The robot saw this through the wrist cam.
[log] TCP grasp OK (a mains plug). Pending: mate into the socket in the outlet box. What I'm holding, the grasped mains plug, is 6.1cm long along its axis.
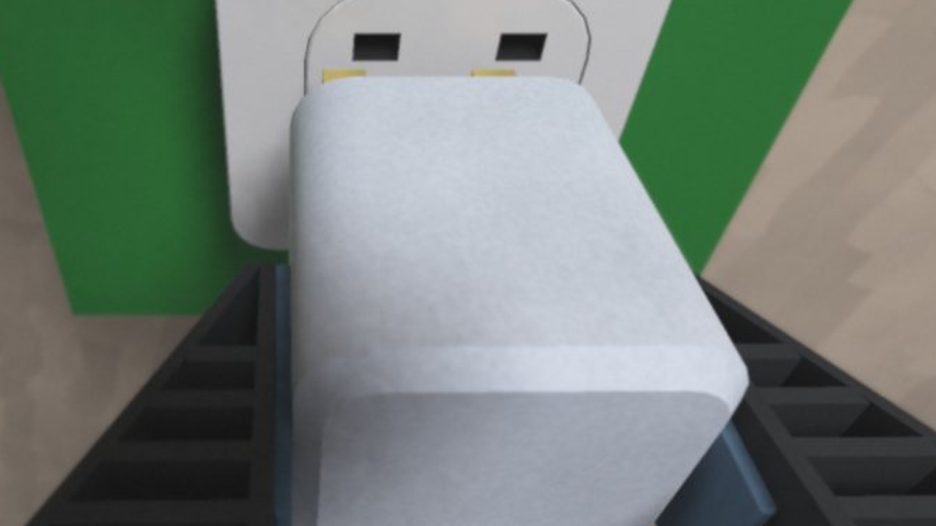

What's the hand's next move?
Shift the mains plug 5.8 mm to the right and 1.0 mm toward the viewer. Then push it straight in.
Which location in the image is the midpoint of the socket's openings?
[439, 100]
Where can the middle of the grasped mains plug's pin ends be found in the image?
[409, 131]
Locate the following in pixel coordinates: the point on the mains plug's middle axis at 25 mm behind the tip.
[433, 241]
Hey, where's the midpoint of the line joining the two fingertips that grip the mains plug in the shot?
[451, 314]
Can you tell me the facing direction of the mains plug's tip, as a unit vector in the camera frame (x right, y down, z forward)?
[-0.01, -0.67, 0.74]
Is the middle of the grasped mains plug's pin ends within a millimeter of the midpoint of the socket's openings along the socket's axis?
No
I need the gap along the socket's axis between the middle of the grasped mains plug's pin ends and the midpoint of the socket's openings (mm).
4.6
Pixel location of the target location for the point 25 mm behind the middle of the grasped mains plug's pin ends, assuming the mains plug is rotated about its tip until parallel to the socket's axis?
[433, 242]
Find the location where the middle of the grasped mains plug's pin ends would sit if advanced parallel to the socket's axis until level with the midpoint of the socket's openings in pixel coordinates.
[406, 115]
